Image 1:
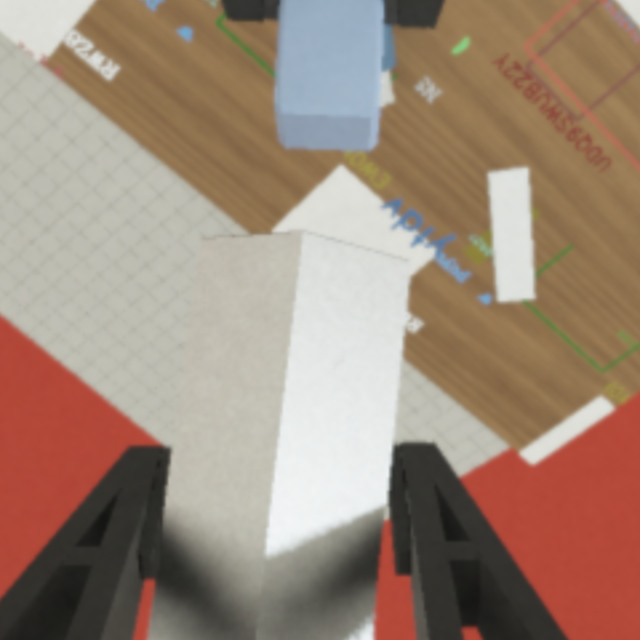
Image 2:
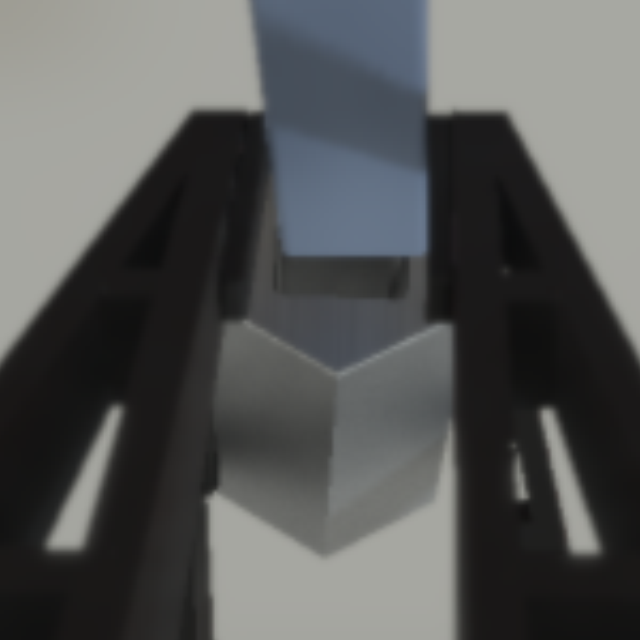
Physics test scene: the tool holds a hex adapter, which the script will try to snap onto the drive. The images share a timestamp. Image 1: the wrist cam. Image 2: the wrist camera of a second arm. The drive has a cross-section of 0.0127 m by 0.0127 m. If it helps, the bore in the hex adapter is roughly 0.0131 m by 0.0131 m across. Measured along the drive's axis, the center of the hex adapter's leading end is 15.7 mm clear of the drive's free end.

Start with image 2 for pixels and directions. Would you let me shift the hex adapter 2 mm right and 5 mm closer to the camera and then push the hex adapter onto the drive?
Not yet. Tilt the hex adapter's tail end 4 degrees right, pivoting on its leading end. Then make that move, and slide it straight on.

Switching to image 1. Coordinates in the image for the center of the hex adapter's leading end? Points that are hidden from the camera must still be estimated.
(307, 265)

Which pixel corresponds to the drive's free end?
(327, 133)

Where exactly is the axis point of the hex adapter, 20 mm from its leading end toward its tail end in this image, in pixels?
(288, 420)

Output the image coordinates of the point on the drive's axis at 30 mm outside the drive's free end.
(317, 369)

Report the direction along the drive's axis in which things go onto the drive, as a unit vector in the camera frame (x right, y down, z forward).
[0.04, -0.99, 0.14]

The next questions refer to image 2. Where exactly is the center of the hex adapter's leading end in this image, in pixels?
(342, 237)

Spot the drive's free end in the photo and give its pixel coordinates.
(356, 199)

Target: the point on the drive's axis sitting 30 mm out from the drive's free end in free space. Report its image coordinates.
(365, 348)

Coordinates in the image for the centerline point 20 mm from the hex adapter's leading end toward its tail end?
(336, 328)

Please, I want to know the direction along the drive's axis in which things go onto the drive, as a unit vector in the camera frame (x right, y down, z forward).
[0.00, -0.57, -0.82]

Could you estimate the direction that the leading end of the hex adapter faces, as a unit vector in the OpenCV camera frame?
[0.07, -0.56, -0.83]

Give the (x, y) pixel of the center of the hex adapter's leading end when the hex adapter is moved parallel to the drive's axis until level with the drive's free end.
(336, 152)

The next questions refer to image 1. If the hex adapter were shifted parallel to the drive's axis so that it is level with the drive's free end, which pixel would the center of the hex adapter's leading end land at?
(312, 147)
